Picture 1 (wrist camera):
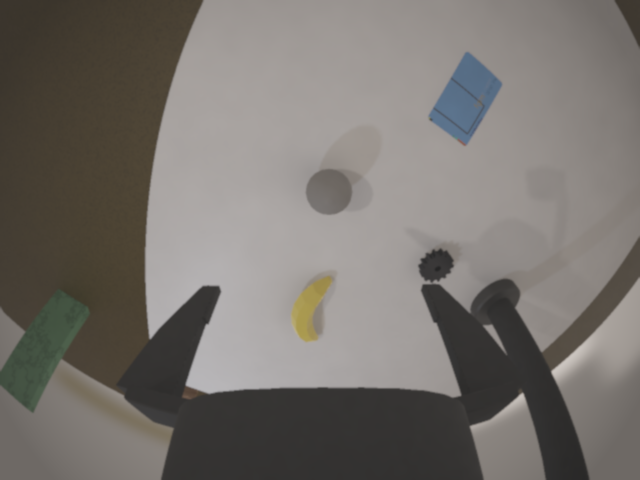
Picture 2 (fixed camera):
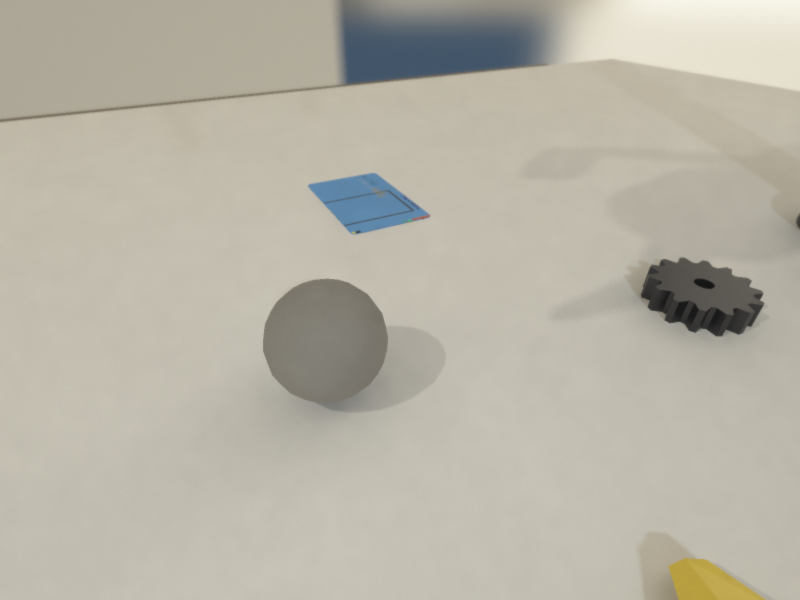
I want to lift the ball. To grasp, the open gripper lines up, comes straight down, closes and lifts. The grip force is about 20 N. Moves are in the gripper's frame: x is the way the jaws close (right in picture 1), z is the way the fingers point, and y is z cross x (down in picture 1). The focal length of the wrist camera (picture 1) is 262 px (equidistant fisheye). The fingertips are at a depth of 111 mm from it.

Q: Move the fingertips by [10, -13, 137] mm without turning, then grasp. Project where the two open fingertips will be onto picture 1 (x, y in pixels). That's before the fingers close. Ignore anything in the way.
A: [279, 168] and [383, 168]

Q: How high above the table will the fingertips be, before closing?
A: 27 mm

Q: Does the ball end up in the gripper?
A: No.

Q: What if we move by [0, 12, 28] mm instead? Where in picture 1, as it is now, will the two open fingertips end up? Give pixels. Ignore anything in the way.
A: [240, 269] and [402, 268]

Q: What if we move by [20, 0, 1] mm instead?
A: [263, 287] and [457, 282]

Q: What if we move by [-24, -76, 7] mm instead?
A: [138, 121] and [382, 99]

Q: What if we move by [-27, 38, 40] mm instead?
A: [214, 288] and [349, 290]

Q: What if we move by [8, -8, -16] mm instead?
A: [223, 302] and [454, 298]

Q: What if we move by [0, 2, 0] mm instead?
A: [221, 291] and [420, 289]

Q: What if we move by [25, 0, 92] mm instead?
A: [292, 202] and [413, 202]

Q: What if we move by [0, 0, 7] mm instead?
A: [224, 278] and [417, 277]
